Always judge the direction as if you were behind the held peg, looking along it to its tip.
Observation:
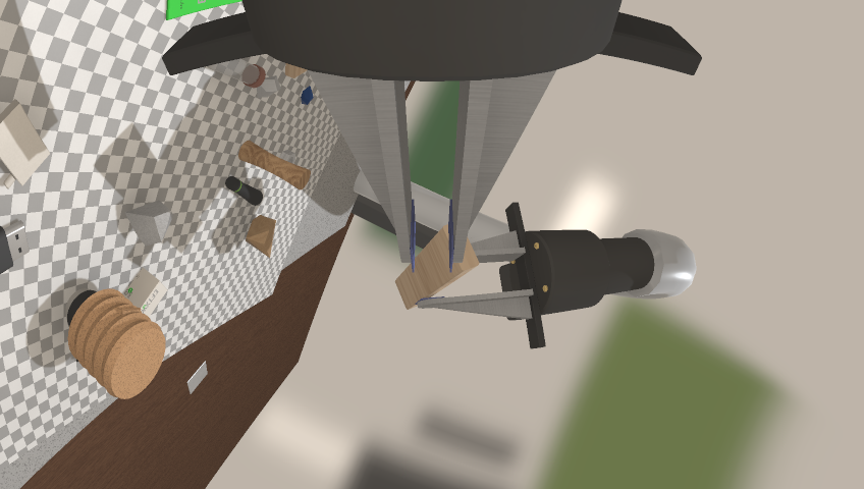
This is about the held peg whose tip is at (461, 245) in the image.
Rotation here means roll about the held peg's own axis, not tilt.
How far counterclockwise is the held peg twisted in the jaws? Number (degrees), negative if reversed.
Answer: -17
